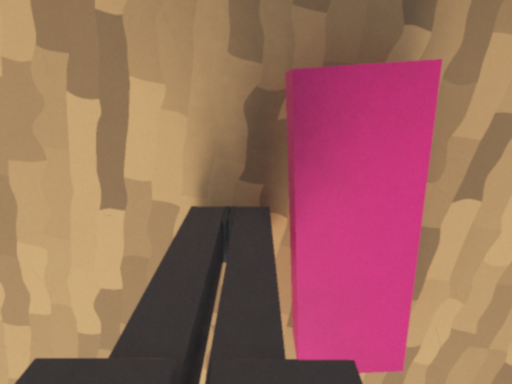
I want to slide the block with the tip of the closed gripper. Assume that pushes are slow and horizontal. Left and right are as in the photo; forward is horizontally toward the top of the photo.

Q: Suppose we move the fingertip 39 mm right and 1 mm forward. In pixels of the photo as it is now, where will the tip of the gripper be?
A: [331, 222]

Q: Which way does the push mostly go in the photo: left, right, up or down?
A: right

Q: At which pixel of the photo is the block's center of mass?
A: [347, 231]

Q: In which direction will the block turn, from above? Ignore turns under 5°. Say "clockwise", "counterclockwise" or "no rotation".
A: no rotation
